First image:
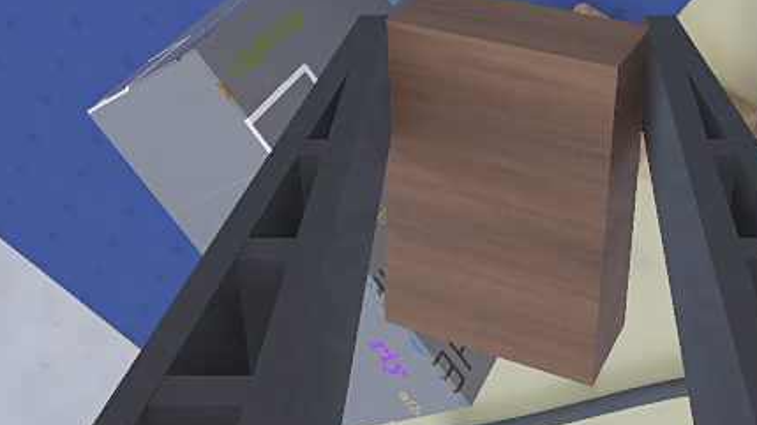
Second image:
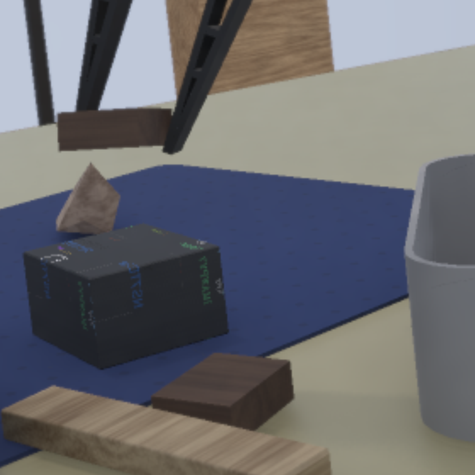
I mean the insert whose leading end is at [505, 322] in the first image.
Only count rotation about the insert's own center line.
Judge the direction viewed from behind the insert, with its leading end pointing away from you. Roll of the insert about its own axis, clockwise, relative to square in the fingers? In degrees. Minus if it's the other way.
23
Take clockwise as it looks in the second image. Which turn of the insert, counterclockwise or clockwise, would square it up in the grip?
Clockwise
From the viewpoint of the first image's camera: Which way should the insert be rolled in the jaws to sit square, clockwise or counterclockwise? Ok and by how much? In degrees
Counterclockwise, 23 degrees
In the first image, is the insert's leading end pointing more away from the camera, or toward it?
Away
